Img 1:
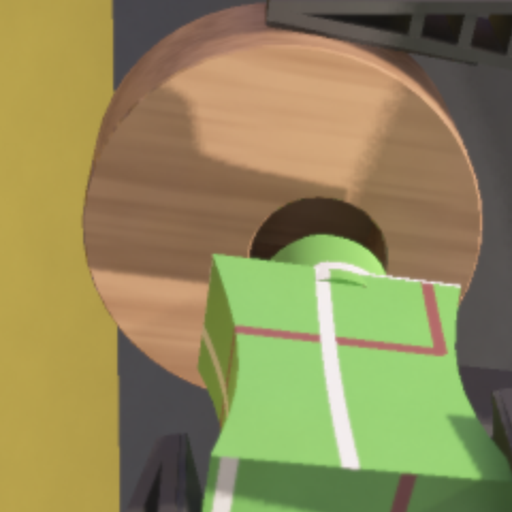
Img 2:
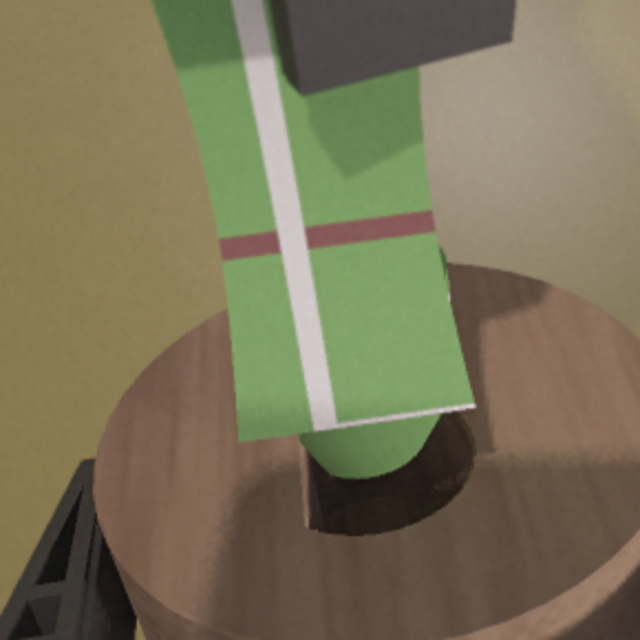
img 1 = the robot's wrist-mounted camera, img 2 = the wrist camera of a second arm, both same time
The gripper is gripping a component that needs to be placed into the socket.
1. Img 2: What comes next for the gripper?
It's lined up and straight, so push it straight in.
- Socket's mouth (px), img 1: x=318, y=261
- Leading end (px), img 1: x=319, y=271
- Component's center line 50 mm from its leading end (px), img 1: x=350, y=487
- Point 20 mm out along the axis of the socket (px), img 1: x=328, y=332
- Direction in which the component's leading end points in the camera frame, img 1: [-0.12, -0.61, 0.79]
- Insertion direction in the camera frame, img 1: [-0.12, -0.61, 0.78]
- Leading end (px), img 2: x=363, y=434
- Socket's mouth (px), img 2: x=367, y=456
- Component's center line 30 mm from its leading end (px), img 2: x=318, y=155
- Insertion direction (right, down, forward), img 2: [0.07, 0.75, 0.66]
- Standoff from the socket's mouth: 3.0 mm
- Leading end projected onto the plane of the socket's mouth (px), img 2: x=367, y=457
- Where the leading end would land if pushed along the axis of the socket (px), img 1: x=318, y=261
